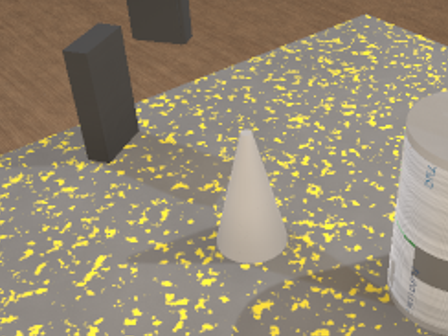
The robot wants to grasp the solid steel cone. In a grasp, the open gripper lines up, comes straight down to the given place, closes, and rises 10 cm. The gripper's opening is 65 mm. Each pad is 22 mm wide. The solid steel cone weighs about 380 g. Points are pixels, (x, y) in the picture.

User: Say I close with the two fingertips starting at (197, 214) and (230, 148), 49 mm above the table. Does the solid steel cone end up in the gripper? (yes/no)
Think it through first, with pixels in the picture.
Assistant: Way in: clear.
The fingers overlap it by 13 mm from their tips.
They meet a corner or a slope.
That's too steep for friction to hold.
Answer: no
